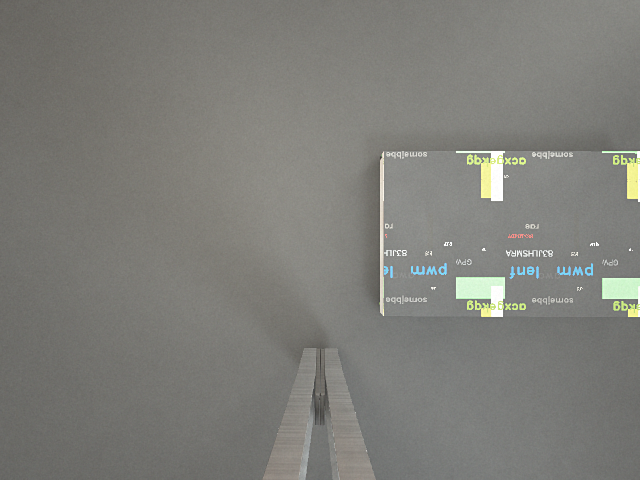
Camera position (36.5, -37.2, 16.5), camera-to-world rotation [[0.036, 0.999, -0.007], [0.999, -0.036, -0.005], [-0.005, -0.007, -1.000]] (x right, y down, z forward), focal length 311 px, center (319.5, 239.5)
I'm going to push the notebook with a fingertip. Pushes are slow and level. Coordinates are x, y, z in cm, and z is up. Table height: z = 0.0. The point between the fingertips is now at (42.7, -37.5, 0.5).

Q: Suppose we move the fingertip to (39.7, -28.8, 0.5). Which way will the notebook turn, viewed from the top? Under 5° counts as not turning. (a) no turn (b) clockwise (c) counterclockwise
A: a

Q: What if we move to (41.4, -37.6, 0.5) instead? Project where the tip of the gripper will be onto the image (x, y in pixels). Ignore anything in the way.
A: (317, 336)
